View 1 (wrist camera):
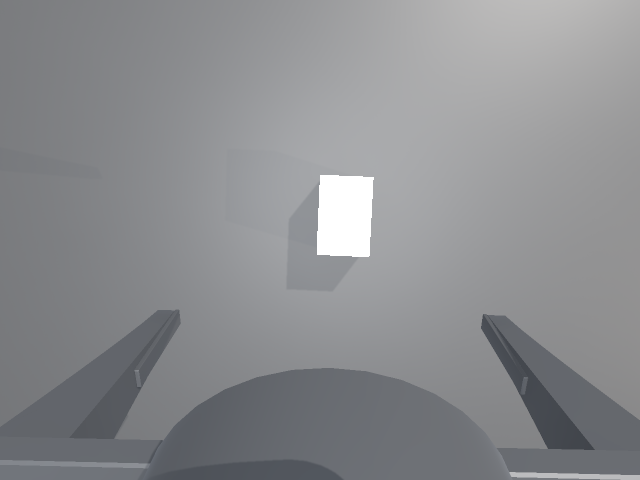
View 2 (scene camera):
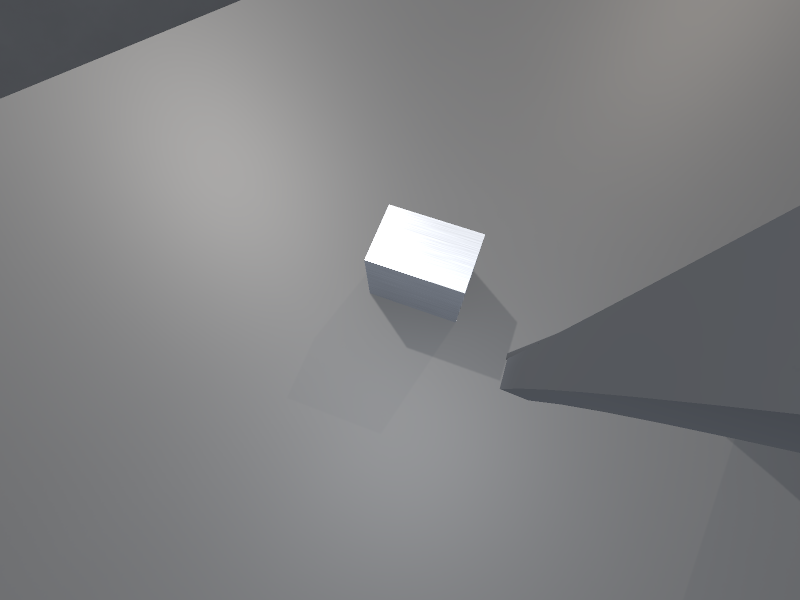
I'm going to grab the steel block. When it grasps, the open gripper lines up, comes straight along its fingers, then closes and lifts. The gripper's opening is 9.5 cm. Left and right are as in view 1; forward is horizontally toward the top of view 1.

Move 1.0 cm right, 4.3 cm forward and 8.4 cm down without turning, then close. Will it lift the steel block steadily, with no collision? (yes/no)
yes

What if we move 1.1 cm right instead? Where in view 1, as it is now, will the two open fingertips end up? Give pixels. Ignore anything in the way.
(214, 316) and (516, 321)

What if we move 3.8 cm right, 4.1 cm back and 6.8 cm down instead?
(309, 364) and (511, 368)

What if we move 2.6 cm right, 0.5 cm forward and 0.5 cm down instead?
(264, 298) and (557, 303)

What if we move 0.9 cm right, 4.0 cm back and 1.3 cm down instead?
(220, 417) and (490, 423)

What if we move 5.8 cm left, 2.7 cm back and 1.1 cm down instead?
(27, 382) and (297, 387)

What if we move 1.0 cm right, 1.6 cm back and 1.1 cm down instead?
(221, 353) and (499, 358)

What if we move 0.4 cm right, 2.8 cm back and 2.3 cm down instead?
(212, 374) and (468, 379)
